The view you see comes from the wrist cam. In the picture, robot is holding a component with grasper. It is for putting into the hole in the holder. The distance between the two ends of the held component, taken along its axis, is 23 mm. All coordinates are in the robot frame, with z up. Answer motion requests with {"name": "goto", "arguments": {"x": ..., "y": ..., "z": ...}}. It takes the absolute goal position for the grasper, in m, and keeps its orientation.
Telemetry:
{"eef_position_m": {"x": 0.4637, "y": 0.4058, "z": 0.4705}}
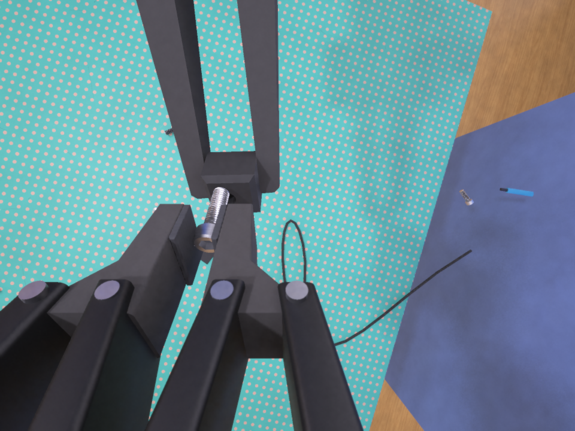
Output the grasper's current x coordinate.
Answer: 0.4637 m
